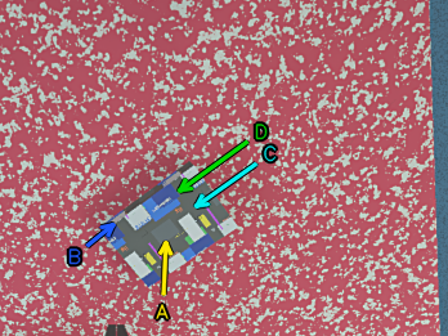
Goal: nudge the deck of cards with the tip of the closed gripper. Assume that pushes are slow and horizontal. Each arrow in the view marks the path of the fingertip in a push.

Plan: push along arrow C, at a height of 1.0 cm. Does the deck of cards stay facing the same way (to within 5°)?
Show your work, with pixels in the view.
The push goes from [255, 164] to [196, 205].
In the view, it goes mostly left.
The center of mass is at [168, 225].
The push's line passes through the center of mass.
Pushing left, through the center of mass, slides it with almost no turn.
Answer: Yes
